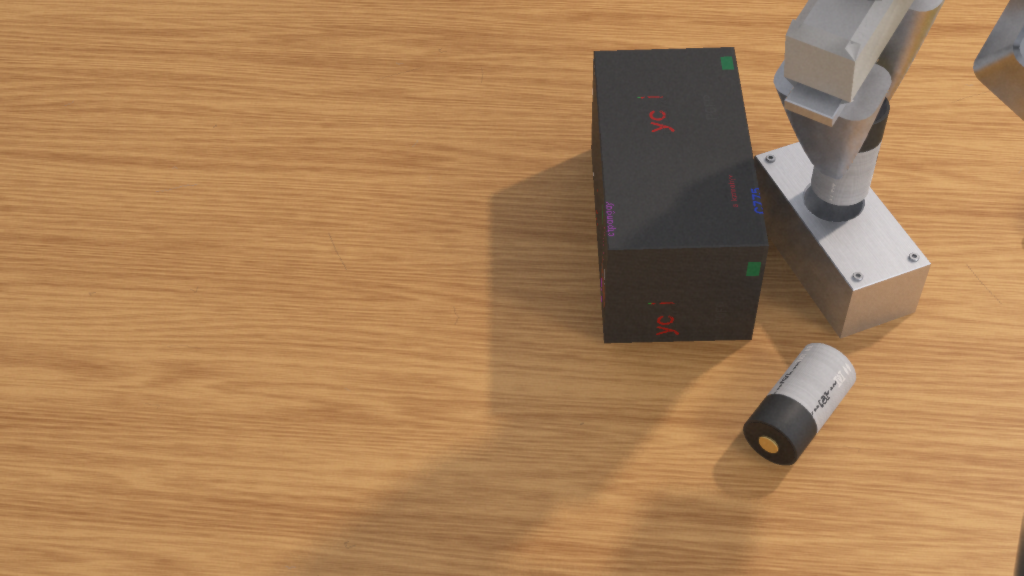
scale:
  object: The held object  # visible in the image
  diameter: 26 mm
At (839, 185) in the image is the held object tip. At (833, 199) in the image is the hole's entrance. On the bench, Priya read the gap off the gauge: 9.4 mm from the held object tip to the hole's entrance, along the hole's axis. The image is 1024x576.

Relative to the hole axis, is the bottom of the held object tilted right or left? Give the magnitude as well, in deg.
0°
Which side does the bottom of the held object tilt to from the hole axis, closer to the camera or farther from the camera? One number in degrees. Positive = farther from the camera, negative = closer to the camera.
0
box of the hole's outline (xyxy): [804, 178, 862, 220]
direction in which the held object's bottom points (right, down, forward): [0.03, 0.63, 0.77]
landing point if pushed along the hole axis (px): (836, 199)
